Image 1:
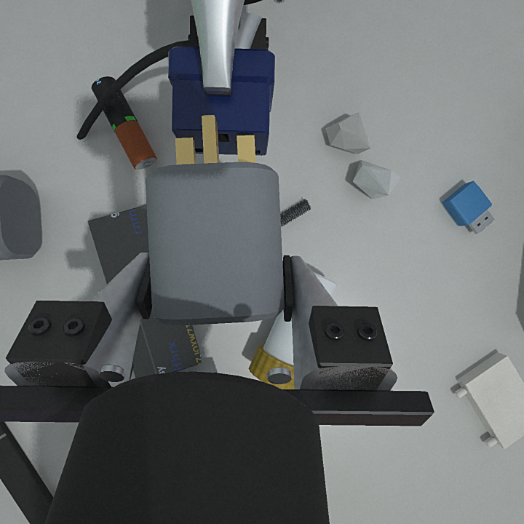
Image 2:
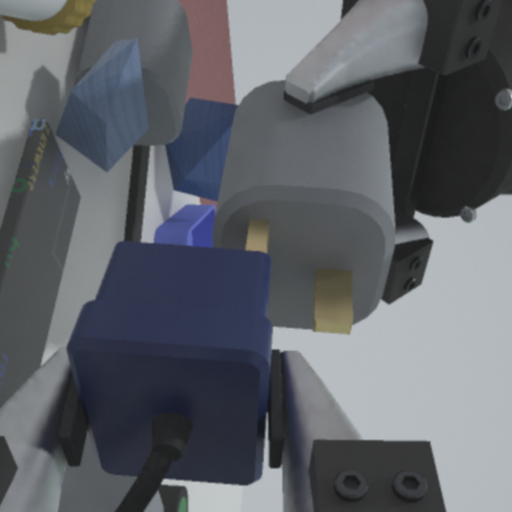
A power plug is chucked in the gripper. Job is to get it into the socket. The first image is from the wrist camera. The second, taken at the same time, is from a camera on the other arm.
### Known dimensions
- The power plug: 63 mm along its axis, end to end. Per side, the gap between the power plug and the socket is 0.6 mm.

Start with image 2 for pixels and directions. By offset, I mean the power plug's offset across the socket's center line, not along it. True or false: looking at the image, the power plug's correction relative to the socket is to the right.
False
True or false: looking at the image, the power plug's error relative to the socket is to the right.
True
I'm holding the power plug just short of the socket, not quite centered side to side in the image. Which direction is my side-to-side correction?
Leftward.
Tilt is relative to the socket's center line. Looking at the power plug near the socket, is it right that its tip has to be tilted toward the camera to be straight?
Yes
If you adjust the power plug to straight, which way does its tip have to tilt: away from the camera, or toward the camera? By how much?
Toward the camera, 4 degrees
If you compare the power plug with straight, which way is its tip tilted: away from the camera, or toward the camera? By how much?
Away from the camera, 4 degrees
